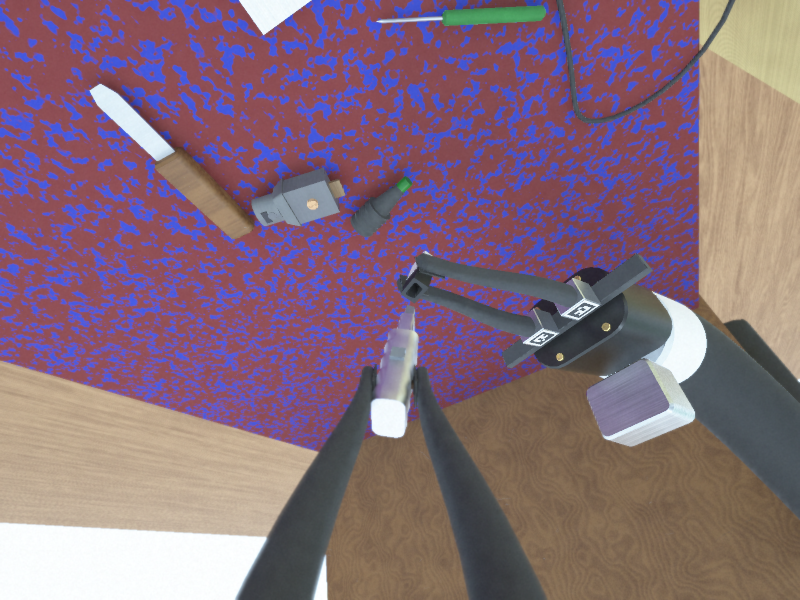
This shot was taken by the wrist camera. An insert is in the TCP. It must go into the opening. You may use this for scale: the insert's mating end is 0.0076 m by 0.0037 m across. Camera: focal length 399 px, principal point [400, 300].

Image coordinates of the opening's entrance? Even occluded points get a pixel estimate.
[414, 290]
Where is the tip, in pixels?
[410, 312]
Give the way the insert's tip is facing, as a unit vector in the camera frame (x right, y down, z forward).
[0.15, -0.57, 0.81]
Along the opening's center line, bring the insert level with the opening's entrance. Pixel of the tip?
[416, 294]
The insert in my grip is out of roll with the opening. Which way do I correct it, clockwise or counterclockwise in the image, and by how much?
Clockwise, by 31°.
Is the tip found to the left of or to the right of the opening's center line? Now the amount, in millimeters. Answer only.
right, 1.7 mm
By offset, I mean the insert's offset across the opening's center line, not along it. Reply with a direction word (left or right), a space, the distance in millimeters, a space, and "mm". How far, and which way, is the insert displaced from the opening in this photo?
right 1.7 mm
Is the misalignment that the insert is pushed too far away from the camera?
Yes
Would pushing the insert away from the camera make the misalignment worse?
Yes
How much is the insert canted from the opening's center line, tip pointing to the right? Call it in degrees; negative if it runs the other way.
-5
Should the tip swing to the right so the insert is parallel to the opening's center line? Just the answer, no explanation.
yes
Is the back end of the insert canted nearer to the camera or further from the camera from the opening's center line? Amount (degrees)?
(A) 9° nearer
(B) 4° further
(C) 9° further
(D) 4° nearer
D
